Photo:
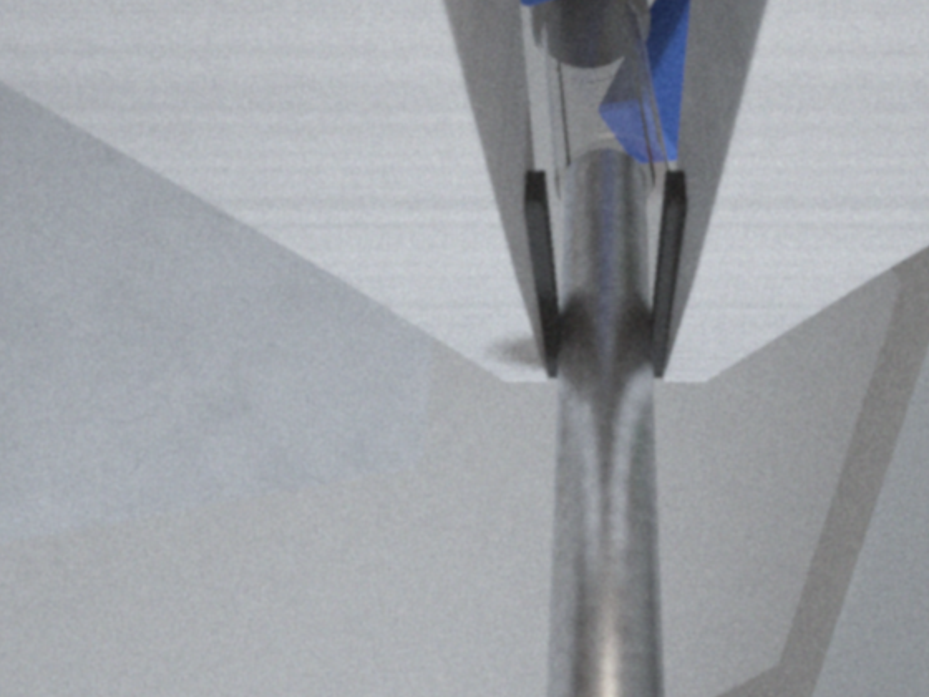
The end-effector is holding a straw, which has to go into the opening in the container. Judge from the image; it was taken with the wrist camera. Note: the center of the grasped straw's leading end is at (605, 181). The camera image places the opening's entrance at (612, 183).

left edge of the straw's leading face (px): (565, 184)
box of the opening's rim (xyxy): [568, 147, 655, 215]
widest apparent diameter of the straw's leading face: 81 px
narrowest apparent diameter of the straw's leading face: 63 px
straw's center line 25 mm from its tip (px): (605, 343)
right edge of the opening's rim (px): (655, 176)
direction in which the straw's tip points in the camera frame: [0.00, -0.90, 0.44]
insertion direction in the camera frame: [-0.09, -0.89, 0.44]
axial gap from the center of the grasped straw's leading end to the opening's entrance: 2 mm
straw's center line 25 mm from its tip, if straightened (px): (626, 342)
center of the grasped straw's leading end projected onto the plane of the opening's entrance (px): (604, 170)

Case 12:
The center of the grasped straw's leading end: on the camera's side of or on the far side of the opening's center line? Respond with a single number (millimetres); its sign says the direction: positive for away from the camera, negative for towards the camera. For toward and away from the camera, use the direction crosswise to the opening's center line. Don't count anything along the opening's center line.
-2

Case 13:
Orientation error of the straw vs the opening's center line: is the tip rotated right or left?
right

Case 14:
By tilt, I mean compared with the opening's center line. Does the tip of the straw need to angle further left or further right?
Further left
